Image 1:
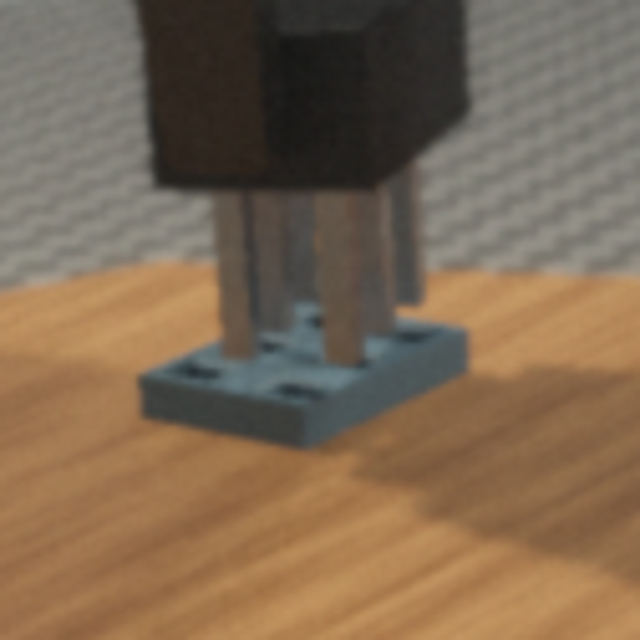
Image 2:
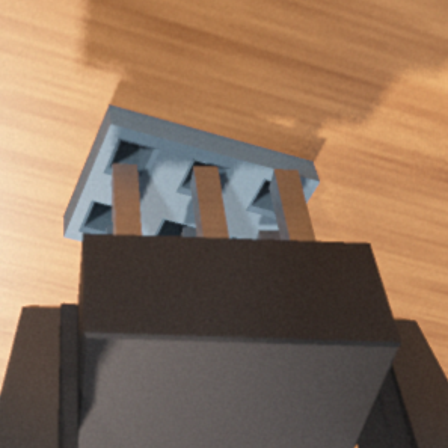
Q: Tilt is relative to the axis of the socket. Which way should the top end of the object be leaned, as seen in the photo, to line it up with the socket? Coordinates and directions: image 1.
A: Right
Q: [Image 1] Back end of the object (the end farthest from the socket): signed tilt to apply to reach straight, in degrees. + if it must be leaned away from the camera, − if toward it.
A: -2°
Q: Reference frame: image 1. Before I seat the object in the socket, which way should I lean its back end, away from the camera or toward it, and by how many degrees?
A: Toward the camera, by 2 degrees.
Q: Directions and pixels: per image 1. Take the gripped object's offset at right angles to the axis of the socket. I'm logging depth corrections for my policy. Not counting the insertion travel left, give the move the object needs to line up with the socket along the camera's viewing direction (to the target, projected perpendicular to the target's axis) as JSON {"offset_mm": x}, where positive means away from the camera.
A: {"offset_mm": 1}
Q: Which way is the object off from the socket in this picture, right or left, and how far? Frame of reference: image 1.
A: Right, 2 mm
